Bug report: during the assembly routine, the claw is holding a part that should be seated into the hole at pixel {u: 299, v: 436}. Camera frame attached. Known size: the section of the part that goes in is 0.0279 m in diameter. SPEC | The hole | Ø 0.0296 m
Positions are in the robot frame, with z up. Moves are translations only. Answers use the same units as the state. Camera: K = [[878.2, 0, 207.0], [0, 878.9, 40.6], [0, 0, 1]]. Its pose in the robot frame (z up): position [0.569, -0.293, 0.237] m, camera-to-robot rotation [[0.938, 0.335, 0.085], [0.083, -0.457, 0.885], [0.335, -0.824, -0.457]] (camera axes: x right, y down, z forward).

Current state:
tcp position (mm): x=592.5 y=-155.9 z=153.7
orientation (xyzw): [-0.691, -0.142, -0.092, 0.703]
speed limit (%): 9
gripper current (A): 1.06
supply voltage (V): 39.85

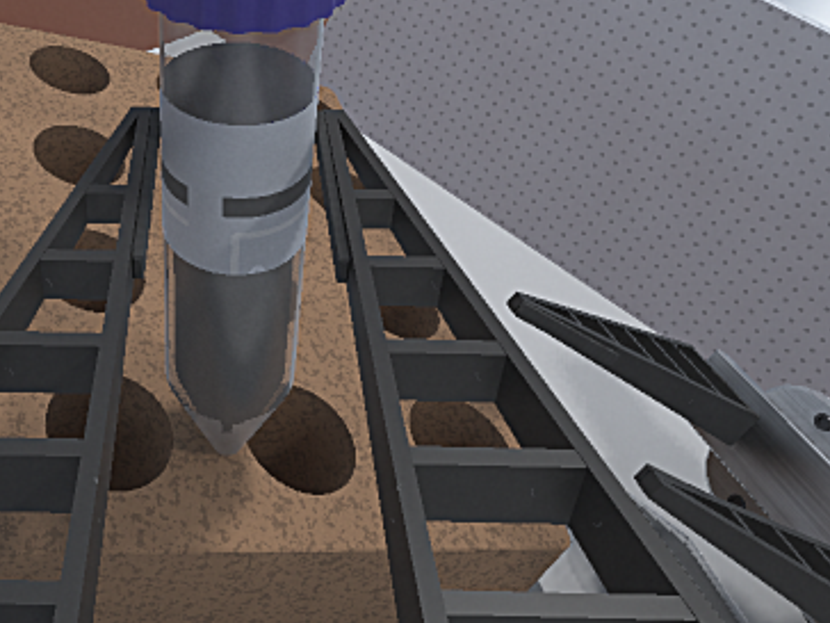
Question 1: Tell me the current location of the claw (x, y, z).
x=592.5 y=-155.9 z=153.7
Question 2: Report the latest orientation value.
[-0.691, -0.142, -0.092, 0.703]
